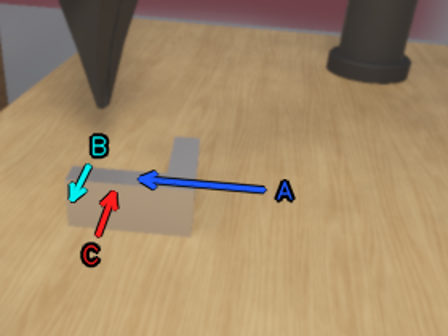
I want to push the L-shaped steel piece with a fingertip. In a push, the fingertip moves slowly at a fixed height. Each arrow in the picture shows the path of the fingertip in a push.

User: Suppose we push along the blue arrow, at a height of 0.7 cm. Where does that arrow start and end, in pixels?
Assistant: From (263, 189) to (141, 179)

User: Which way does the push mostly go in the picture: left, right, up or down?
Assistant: left

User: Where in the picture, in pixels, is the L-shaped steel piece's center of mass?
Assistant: (154, 190)

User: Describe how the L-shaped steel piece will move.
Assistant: It slides, and turns counterclockwise by about 40° (seen from above).
